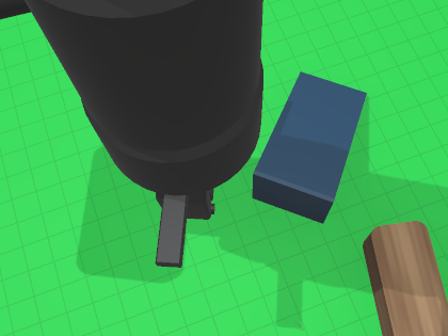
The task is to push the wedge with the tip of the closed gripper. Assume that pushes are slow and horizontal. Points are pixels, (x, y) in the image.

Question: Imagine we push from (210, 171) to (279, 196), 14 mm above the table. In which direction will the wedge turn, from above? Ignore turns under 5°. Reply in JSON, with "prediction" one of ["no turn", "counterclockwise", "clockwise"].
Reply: {"prediction": "counterclockwise"}
